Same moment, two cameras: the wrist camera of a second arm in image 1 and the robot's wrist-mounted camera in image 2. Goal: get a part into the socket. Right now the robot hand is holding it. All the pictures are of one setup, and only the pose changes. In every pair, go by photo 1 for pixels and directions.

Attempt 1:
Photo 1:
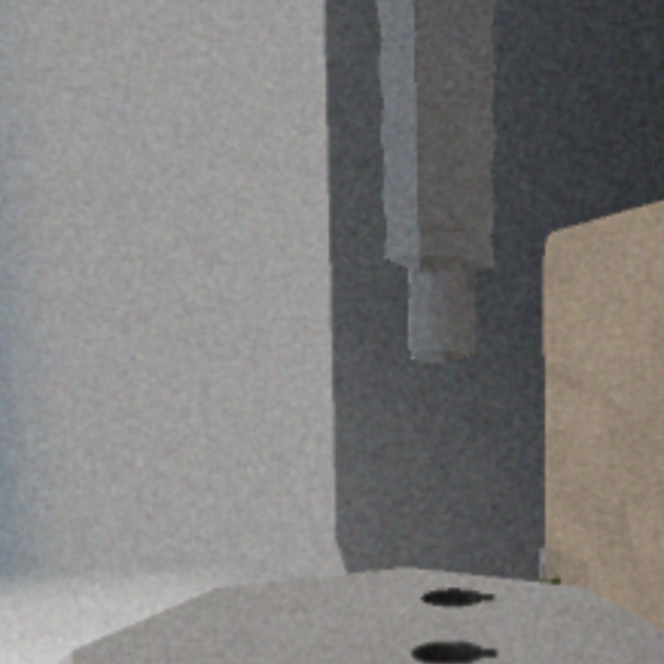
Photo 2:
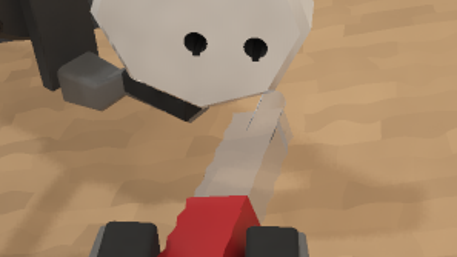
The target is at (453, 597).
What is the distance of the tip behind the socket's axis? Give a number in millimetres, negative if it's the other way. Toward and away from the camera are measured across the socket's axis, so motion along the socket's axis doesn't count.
6.8
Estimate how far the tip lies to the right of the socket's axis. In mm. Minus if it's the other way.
-1.1
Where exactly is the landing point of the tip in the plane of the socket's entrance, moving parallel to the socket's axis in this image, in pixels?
(440, 577)

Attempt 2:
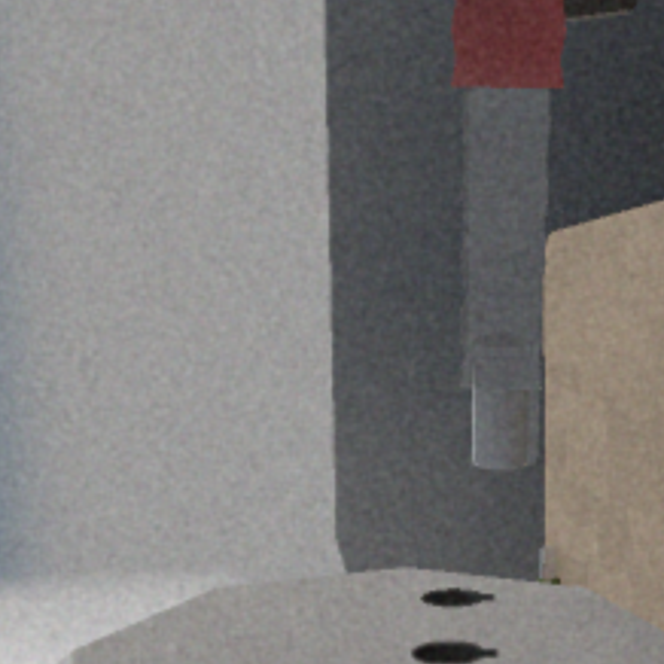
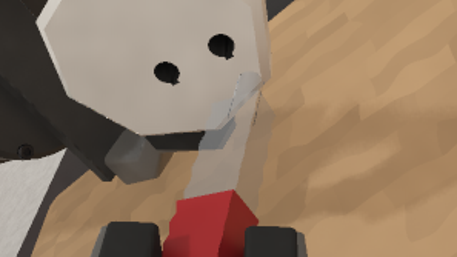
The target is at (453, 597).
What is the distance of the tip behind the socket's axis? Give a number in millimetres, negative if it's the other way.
5.5
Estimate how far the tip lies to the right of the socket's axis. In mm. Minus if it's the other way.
4.4
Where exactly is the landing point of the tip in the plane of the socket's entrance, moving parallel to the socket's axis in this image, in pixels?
(499, 581)
